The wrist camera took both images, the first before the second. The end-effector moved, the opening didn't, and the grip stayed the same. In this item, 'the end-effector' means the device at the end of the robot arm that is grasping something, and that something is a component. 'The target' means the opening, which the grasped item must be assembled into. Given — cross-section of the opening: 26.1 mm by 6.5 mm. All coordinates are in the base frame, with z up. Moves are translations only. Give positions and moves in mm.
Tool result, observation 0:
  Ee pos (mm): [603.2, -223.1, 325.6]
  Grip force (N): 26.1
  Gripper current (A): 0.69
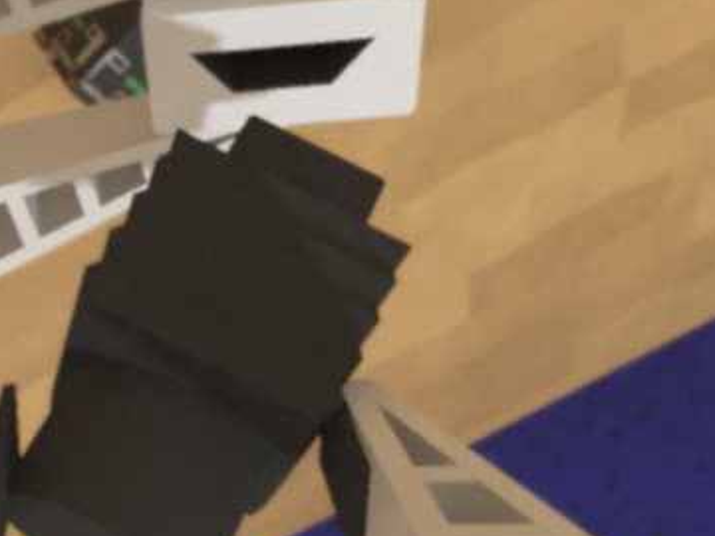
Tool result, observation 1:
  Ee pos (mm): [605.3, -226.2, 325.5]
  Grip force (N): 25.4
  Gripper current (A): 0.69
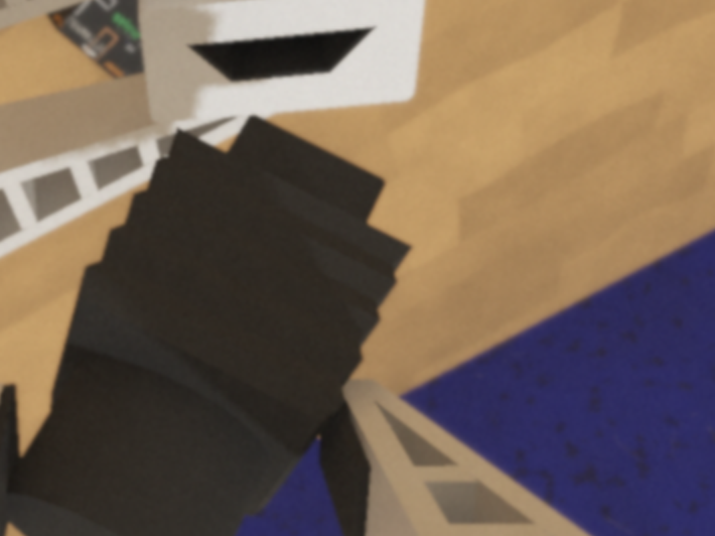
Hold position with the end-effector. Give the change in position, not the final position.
[0.0, 0.0, 0.0]
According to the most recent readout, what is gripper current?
0.69 A
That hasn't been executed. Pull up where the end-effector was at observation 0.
[603.2, -223.1, 325.6]
